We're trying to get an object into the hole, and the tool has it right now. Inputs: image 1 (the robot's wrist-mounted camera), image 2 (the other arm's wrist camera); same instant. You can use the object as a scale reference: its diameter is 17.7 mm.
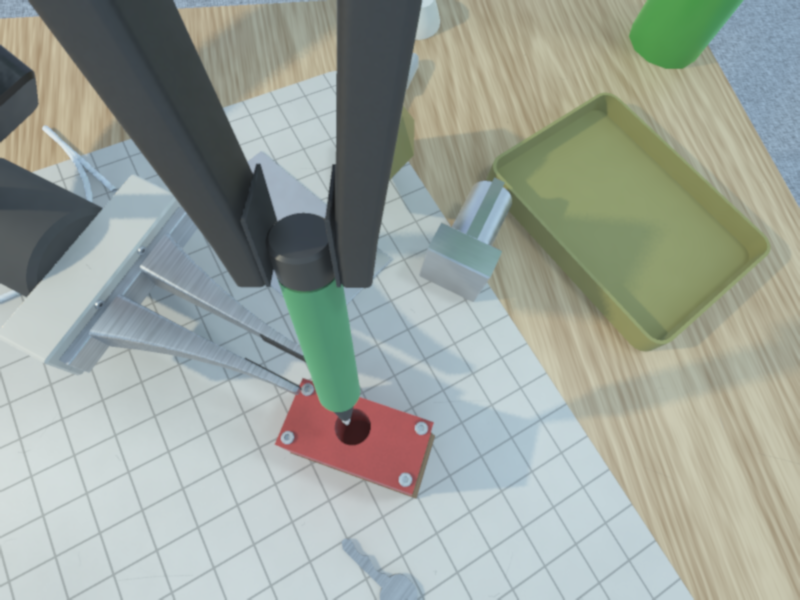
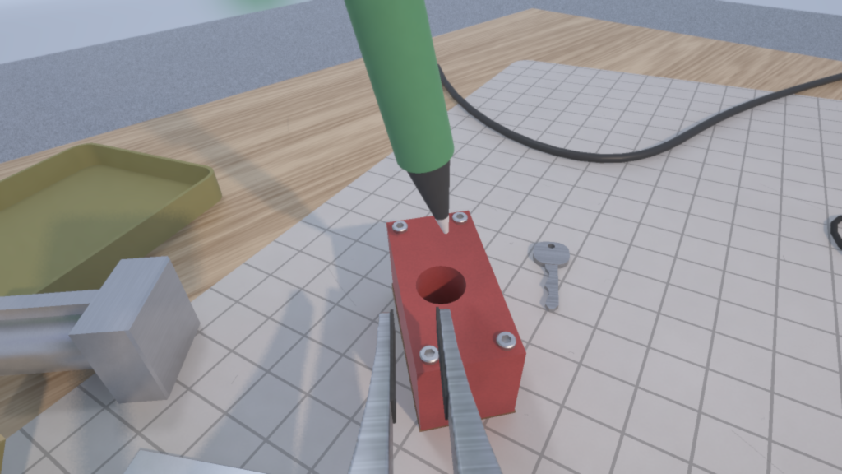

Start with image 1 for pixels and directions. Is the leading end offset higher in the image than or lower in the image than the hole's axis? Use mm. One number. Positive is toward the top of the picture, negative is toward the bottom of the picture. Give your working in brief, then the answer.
Leading end at (347, 422), hole at (352, 426)
Gap along the axis ≈ 26.9 mm
Pushed straight in, it lands at (352, 430)
Its miss has a component of 4.0 px toward the bottom of the picture
Scale that way ≈ 1.92 px/mm
Offset = 4.0 / 1.92 = 2.1 mm
=> -2.1
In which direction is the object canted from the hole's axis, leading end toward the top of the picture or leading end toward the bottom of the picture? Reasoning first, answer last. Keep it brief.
Leading end at (347, 422)
50 mm back along its center line: (335, 377)
If it were straight, that would be at (332, 402)
The difference has a component of 25.5 px toward the top of the picture
At about 2.55 px/mm, that's 25.5 / 2.55 = 10.0 mm
Its back end leans asin(10.0 / 50) = 12° that way, so its leading end points toward the bottom of the picture
=> down
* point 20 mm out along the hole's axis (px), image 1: (348, 420)
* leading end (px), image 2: (445, 231)
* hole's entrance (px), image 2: (441, 284)
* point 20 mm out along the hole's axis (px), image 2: (440, 247)
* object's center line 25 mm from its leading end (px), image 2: (432, 179)
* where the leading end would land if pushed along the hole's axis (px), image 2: (445, 282)
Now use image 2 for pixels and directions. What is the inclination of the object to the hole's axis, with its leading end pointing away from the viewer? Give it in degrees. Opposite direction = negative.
6
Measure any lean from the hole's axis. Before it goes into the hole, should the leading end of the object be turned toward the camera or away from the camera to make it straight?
toward
